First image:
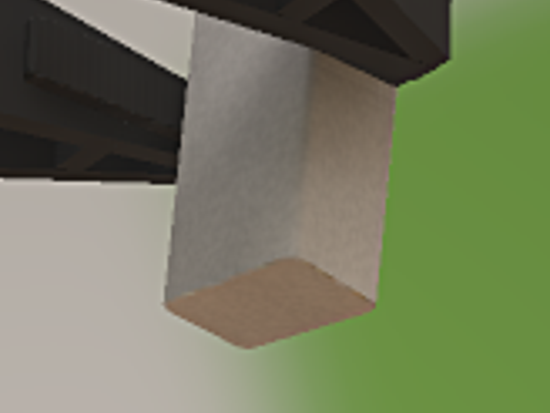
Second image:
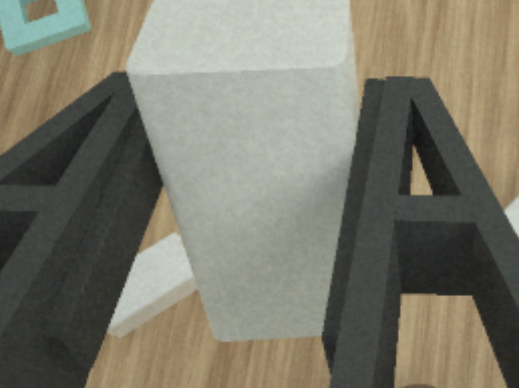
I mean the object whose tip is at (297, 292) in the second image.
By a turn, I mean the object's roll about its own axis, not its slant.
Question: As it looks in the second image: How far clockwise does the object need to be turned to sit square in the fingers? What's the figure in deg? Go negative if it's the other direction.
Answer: 7
